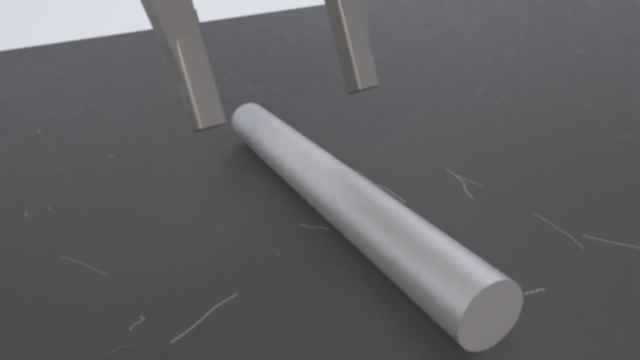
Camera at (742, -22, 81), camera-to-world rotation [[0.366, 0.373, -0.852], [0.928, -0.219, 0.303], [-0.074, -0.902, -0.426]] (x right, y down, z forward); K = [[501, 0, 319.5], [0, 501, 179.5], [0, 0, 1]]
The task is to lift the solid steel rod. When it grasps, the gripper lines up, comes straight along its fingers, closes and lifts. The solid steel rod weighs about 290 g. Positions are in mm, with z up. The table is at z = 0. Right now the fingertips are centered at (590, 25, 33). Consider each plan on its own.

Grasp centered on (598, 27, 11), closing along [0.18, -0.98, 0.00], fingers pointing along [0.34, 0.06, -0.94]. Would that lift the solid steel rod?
Yes.

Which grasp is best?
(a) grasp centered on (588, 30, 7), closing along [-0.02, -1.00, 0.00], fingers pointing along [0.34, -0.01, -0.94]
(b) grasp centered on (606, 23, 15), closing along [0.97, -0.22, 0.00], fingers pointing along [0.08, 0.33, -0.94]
(a)

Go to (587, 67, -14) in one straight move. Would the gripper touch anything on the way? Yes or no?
Yes
